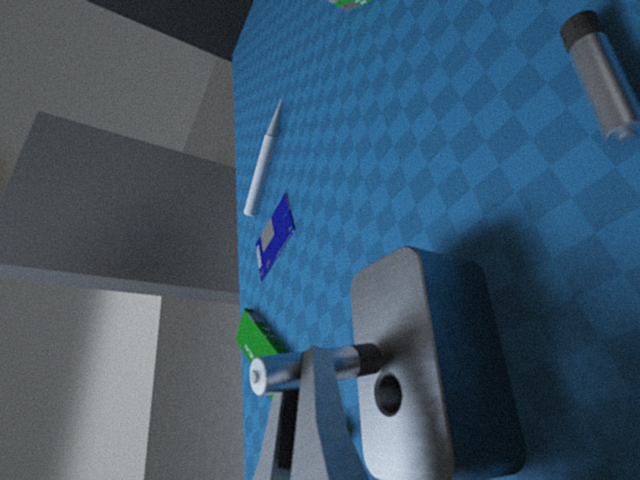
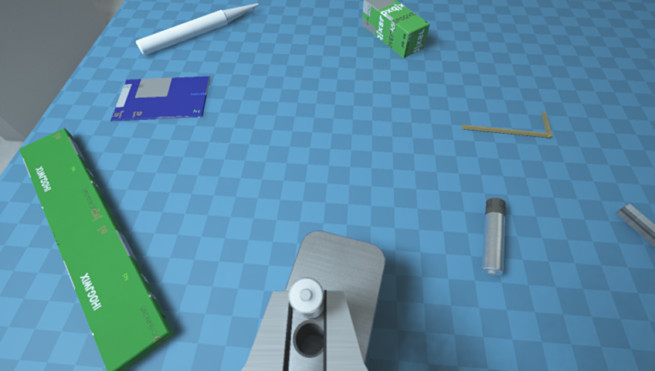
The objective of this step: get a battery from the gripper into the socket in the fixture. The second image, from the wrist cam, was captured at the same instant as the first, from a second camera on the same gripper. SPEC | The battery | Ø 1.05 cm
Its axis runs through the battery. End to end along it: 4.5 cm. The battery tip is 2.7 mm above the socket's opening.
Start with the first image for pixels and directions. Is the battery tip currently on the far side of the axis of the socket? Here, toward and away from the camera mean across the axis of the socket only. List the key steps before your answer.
Tip at [372, 358], socket at [387, 393]
Gap along the axis ≈ 2.7 mm
Pushed straight in, it lands at [378, 358]
Its miss has a component of 8.0 px to the far side
Scale that way ≈ 1.9 px/mm
Offset = 8.0 / 1.9 = 4.2 mm
Final answer: yes
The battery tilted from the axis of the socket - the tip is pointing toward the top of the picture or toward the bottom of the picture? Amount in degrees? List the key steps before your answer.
Tip at [372, 358]
30 mm back along its center line: [299, 369]
If it were straight, that would be at [295, 354]
The difference has a component of 15.1 px toward the bottom of the picture
At about 3.44 px/mm, that's 15.1 / 3.44 = 4.4 mm
Its back end leans asin(4.4 / 30) = 8° that way, so its tip points toward the top of the picture
Final answer: up, 8 deg
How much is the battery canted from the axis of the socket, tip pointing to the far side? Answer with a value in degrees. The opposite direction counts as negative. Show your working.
Tip at [372, 358]
30 mm back along its center line: [299, 369]
If it were straight, that would be at [295, 354]
The difference has a component of 3.4 px to the near side
At about 1.55 px/mm, that's 3.4 / 1.55 = 2.2 mm
Its back end leans asin(2.2 / 30) = 4° that way, so its tip points to the far side
Final answer: 4
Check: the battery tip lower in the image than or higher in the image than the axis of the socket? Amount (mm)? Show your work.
Tip at [372, 358], socket at [387, 393]
Gap along the axis ≈ 2.7 mm
Pushed straight in, it lands at [378, 358]
Its miss has a component of 35.1 px toward the top of the picture
Scale that way ≈ 3.11 px/mm
Offset = 35.1 / 3.11 = 11.3 mm
Final answer: higher, 11.3 mm
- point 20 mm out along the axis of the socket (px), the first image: [337, 394]
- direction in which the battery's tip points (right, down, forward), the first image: [0.80, 0.06, 0.59]
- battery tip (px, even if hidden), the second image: [312, 305]
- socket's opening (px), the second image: [310, 338]
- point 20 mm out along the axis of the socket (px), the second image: [307, 328]
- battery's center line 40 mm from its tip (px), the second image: [306, 296]
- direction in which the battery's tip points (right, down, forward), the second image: [0.00, 0.39, 0.92]
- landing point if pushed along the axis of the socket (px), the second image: [312, 307]
